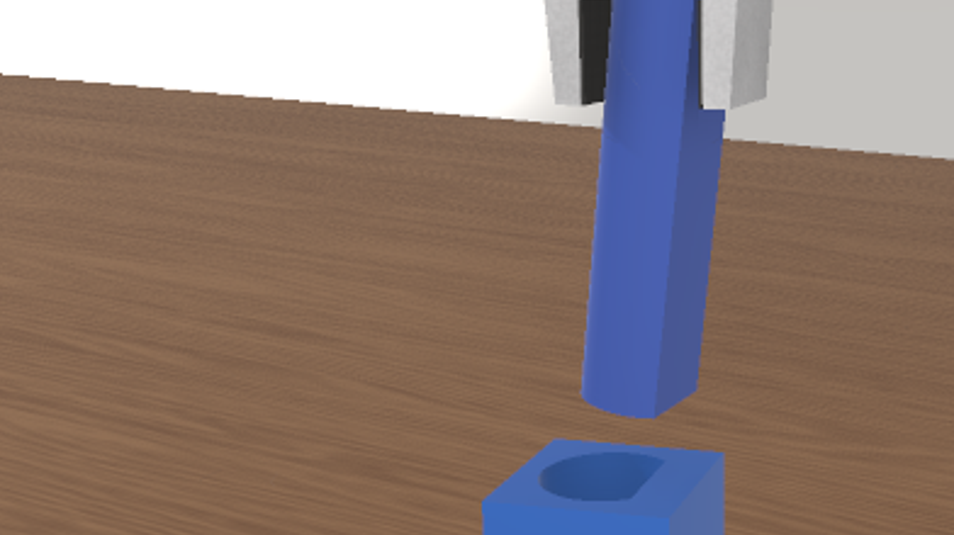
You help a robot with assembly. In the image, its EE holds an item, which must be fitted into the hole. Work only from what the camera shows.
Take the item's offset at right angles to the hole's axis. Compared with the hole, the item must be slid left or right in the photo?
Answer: Left
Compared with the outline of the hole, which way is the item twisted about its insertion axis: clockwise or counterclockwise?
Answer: It's twisted clockwise.
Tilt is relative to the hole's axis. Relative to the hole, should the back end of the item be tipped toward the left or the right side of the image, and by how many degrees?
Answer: Toward the left side, 6.3 degrees
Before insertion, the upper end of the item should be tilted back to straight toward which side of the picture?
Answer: Left
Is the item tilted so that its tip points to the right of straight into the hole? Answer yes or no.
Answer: no
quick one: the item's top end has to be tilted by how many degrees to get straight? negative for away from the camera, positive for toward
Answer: -2.2°
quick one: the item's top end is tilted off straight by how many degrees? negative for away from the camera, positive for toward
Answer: +2.2°
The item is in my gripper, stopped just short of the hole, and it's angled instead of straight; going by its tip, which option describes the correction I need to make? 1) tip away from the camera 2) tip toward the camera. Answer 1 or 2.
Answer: 2
